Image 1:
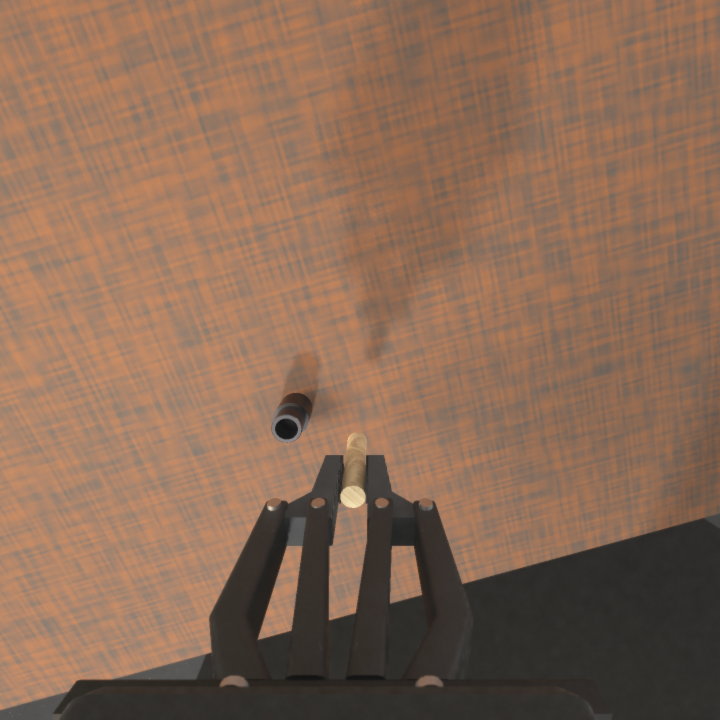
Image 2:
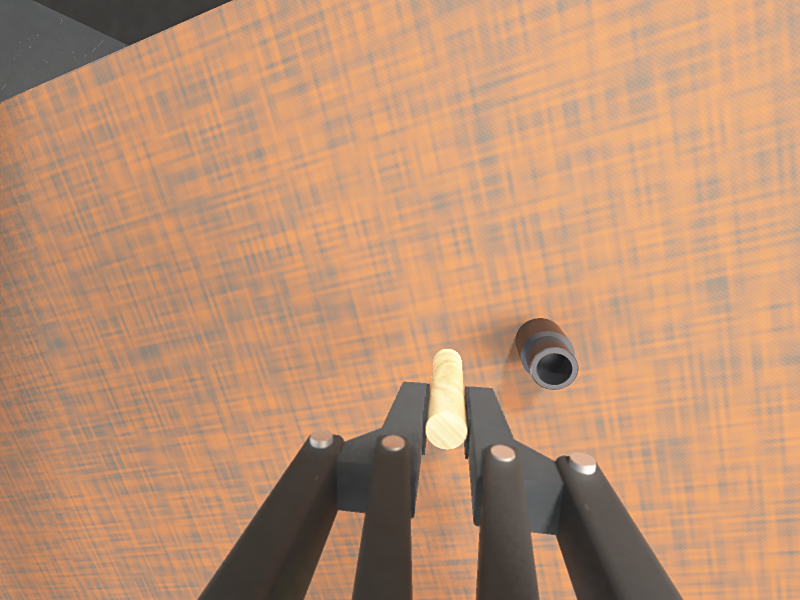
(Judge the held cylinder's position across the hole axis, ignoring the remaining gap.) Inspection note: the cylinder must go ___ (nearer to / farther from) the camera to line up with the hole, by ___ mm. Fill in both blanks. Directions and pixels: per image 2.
Farther from, 13 mm
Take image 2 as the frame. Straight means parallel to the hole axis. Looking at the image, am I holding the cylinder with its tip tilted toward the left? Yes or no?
Yes
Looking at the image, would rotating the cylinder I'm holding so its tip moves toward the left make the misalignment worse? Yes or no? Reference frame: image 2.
Yes
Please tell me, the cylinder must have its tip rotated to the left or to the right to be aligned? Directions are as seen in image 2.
To the right.
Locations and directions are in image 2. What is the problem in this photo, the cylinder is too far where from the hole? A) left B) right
A
